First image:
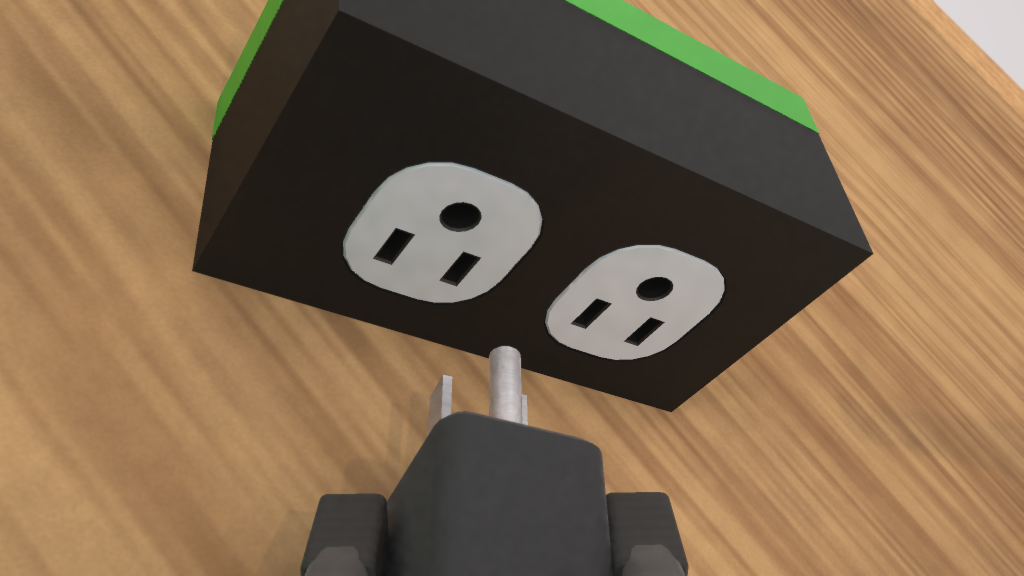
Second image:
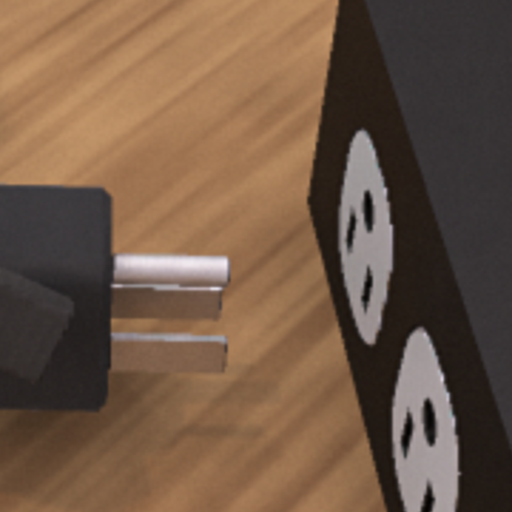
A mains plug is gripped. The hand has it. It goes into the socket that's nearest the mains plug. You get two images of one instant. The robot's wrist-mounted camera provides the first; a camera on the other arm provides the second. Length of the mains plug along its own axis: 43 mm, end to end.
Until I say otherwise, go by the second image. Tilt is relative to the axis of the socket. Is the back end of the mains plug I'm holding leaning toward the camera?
No.
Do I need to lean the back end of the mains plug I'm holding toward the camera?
Yes.
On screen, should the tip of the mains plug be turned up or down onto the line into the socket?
up
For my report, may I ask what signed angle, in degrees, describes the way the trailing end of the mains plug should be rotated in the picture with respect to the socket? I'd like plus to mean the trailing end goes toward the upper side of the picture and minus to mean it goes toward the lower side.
-4°
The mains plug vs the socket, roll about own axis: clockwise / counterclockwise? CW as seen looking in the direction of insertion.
counterclockwise
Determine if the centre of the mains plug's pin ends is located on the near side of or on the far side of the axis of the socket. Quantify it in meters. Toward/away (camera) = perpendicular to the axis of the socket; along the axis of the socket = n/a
0.004 m to the near side
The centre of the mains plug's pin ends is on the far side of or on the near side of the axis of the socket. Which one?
near side
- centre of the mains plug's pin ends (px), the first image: (490, 375)
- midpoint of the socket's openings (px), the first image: (442, 239)
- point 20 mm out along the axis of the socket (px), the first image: (449, 335)
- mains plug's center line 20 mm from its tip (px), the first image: (490, 487)
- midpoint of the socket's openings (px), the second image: (363, 237)
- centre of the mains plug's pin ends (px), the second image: (226, 302)
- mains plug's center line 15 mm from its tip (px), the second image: (128, 299)
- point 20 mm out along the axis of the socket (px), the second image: (236, 244)
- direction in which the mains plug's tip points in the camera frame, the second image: [1.00, 0.03, -0.01]
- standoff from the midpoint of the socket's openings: 0.023 m
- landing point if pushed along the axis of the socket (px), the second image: (372, 294)
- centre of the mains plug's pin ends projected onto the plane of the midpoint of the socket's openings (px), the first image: (479, 267)
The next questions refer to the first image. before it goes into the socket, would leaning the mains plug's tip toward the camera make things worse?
no
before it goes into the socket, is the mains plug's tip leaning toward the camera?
no
